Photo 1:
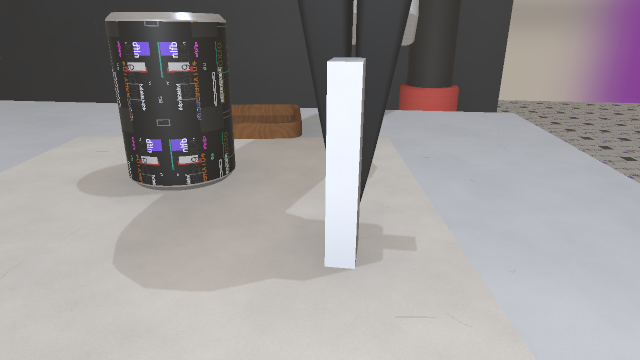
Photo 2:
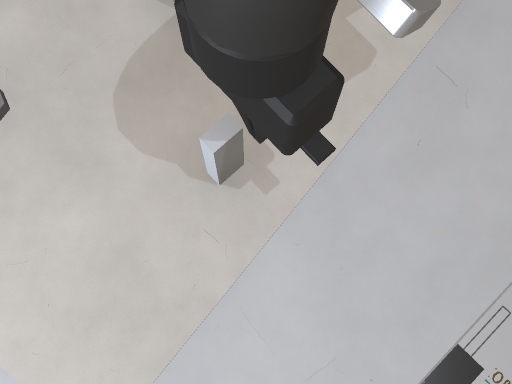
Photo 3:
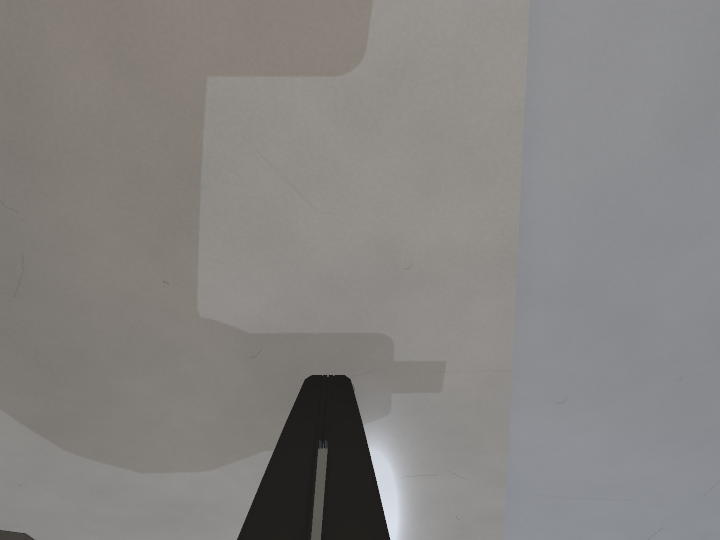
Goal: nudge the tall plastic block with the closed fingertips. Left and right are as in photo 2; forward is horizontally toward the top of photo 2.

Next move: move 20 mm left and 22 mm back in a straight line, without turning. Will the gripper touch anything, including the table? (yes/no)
yes
